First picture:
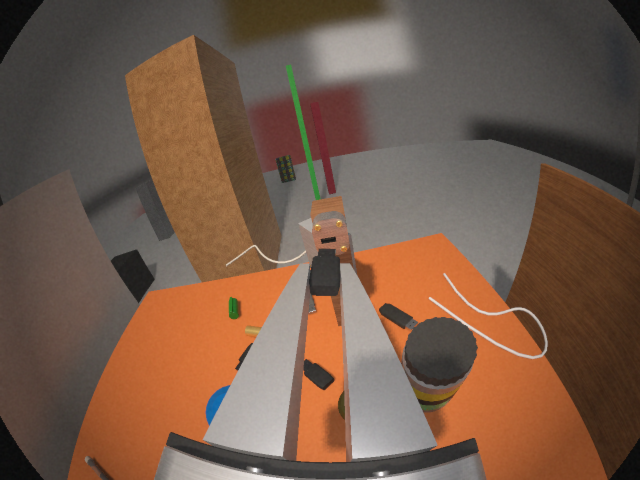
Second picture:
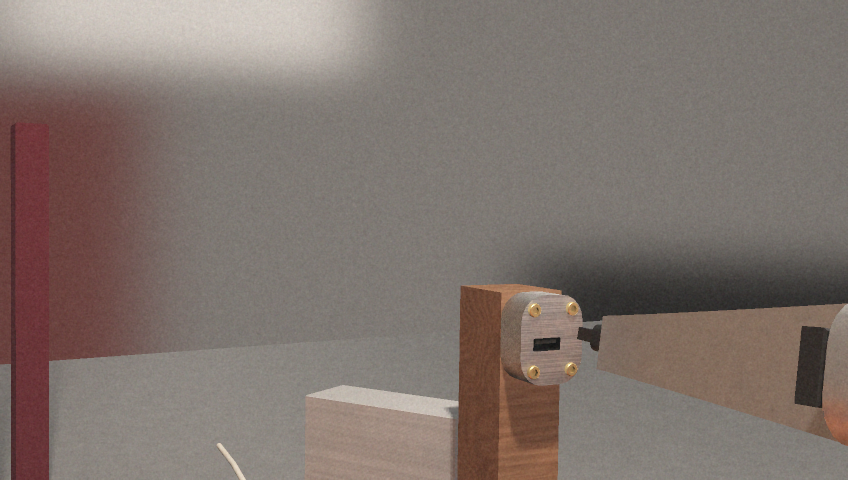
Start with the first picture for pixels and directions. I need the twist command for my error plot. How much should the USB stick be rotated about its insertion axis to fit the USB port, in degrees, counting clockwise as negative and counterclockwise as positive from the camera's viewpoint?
10°
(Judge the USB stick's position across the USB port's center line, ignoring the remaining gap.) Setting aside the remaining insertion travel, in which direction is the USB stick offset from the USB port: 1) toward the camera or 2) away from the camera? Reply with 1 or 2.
1
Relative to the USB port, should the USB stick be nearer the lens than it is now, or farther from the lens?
Farther
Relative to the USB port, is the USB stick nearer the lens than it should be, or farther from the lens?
Nearer
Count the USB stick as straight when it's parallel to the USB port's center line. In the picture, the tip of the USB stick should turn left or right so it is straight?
left
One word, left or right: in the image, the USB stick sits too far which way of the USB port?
left
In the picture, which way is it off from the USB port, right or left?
left
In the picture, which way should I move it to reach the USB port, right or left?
right
